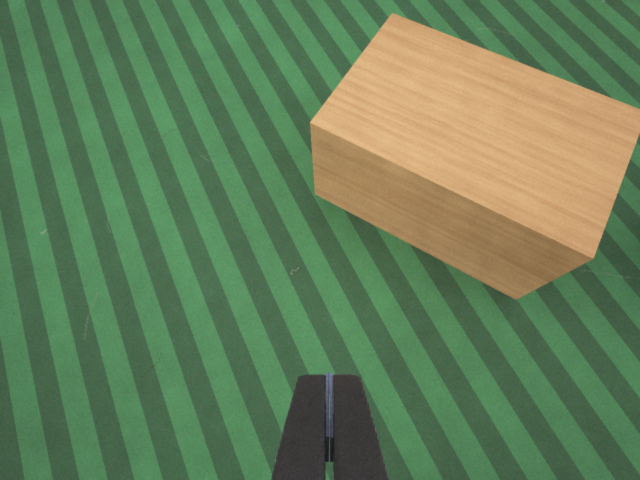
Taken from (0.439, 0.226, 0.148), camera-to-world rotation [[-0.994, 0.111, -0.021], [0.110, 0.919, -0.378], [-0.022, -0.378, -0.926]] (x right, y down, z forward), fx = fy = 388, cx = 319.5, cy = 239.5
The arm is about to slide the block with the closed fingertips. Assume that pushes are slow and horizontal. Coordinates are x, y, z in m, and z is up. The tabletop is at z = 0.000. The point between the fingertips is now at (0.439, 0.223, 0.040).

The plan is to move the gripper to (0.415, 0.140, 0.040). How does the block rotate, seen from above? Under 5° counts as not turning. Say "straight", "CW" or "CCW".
CW

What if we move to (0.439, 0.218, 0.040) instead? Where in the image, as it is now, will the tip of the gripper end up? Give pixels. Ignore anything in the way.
(327, 363)

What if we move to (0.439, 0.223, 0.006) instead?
(329, 386)

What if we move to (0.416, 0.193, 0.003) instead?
(380, 297)

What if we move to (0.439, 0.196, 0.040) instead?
(318, 286)

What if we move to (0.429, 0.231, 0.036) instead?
(371, 411)

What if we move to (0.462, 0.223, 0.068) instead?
(208, 392)
